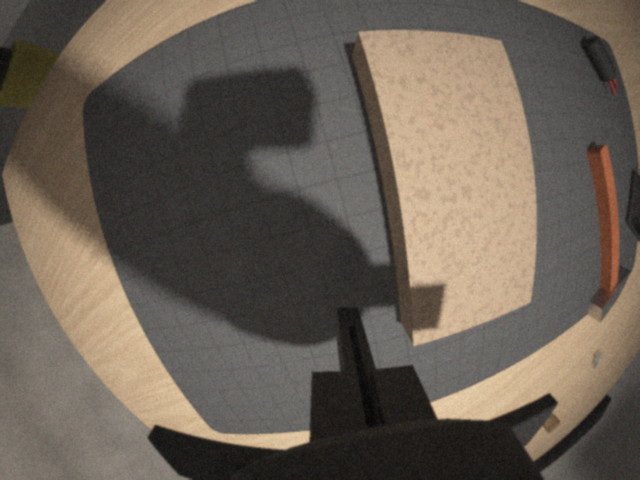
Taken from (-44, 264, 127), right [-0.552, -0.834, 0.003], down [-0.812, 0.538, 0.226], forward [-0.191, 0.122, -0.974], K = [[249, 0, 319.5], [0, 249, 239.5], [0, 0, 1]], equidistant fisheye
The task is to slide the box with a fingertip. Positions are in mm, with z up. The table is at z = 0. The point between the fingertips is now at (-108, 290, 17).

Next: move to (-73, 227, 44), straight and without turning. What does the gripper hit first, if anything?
Nothing
